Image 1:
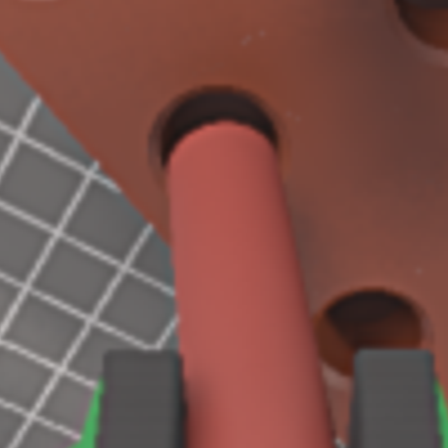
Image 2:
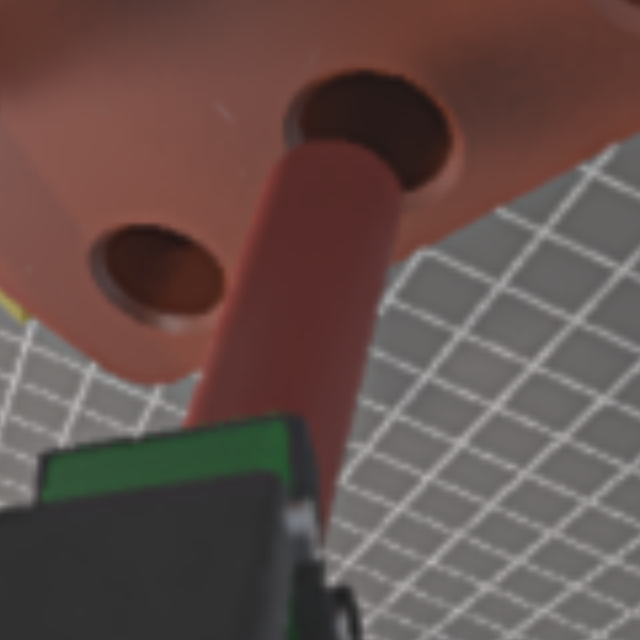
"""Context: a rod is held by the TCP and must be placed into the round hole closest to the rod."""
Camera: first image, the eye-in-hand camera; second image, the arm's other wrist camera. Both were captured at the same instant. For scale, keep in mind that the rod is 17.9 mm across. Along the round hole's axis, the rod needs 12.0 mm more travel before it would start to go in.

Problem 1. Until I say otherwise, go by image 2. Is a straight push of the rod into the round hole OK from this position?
Not yet. Tilt the rod's rear end 2 deg to the left and 7 deg away from the viewer, pivoting on its leading end. Shift the rod 2.4 mm to the right. Then slide it straight in.

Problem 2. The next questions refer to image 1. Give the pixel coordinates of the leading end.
[224, 174]

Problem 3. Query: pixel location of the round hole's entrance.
[219, 154]

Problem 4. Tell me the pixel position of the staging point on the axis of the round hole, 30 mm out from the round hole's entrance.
[212, 241]

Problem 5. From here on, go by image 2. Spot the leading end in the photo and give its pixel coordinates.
[333, 200]

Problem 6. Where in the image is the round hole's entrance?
[372, 144]

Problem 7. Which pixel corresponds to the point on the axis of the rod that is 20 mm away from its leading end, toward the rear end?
[303, 303]

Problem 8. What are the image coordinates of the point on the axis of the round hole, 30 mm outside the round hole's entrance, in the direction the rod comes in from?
[315, 311]

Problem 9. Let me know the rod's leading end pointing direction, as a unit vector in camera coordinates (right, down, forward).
[0.23, -0.76, 0.61]

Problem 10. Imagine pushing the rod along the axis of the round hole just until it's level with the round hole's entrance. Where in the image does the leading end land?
[355, 137]

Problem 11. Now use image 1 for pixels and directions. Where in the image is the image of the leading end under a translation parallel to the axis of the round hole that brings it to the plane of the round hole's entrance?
[226, 143]

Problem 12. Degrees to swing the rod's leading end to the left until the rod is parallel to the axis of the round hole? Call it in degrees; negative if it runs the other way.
-6

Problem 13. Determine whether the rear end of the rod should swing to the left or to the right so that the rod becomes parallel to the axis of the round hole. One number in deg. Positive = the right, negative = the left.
-6
